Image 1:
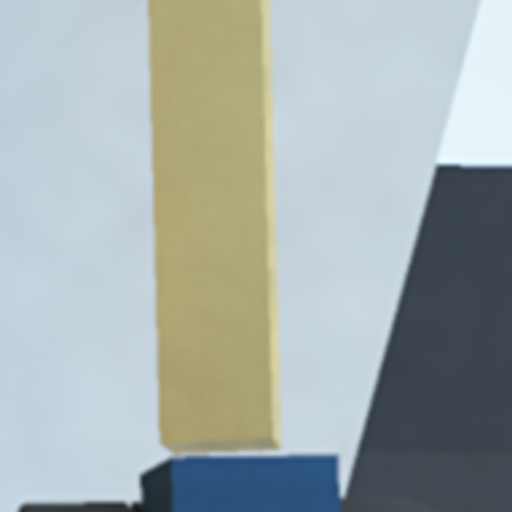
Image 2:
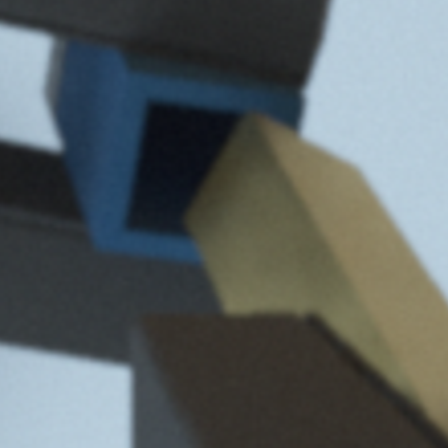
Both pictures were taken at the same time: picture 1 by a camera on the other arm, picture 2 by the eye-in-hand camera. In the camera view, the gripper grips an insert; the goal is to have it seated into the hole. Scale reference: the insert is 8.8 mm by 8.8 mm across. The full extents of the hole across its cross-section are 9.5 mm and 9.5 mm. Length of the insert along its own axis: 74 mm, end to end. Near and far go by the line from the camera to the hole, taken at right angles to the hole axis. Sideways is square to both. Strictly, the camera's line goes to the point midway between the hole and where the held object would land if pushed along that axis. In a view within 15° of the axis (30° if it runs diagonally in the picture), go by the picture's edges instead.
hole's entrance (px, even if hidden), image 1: (235, 464)
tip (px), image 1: (222, 446)
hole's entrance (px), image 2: (201, 174)
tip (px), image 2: (271, 192)
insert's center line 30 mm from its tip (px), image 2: (358, 347)
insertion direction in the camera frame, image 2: [-0.13, -0.42, 0.90]
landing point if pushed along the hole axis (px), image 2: (266, 184)
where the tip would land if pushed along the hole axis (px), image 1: (222, 470)
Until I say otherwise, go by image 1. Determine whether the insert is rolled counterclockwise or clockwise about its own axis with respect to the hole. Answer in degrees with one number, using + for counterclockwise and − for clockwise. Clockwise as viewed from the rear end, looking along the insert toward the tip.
-19
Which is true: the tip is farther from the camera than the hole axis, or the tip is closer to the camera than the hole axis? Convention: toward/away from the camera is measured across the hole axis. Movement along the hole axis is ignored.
farther
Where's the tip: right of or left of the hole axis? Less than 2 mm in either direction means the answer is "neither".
neither
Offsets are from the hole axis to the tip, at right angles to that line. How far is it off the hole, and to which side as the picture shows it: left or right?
1.0 mm to the left
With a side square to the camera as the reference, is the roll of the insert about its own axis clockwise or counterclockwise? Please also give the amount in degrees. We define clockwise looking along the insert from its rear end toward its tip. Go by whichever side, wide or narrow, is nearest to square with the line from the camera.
clockwise, 6°
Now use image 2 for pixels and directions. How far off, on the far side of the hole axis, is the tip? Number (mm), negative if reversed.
2.9
